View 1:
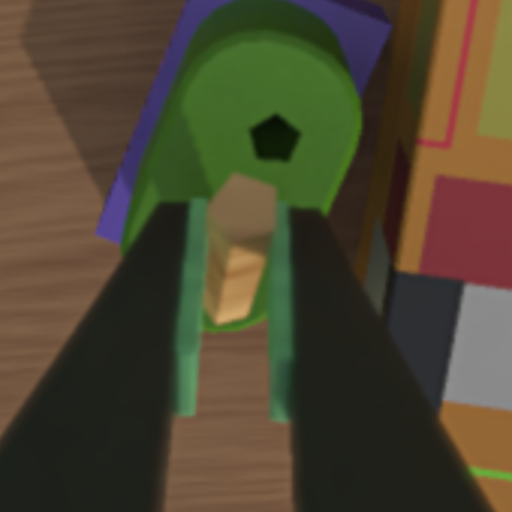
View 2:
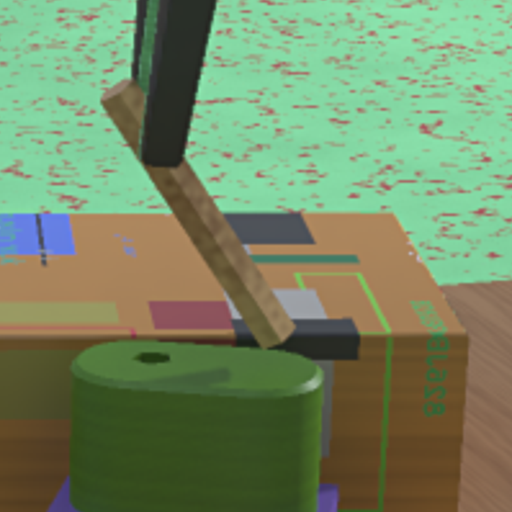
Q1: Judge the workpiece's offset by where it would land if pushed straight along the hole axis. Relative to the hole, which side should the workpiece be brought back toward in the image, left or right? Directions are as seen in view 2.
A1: Left

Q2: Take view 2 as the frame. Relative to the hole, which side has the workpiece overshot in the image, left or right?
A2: Right

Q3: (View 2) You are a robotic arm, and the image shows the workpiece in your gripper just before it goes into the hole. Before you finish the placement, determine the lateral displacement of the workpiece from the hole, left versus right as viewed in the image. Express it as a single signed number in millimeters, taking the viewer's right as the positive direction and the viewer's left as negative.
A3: +22.6 mm

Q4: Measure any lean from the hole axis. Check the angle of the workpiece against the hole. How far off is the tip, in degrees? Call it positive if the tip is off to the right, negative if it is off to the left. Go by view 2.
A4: +33.2°

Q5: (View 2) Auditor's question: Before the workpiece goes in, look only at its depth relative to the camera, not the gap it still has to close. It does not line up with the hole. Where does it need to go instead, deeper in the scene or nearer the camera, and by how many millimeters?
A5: Deeper in the scene, 1.4 mm

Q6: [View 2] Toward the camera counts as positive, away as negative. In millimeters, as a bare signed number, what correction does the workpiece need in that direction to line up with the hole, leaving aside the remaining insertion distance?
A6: -1.4

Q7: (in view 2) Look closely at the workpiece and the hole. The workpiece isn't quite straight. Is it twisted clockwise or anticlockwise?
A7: anticlockwise

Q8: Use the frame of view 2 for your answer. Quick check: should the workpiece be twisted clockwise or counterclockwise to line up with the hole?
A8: clockwise

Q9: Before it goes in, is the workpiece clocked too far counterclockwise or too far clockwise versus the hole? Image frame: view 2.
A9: counterclockwise

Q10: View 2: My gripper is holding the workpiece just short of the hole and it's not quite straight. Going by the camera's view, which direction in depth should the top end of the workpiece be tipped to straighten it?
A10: Away from the camera

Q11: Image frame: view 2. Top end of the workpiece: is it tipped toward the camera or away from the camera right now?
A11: toward
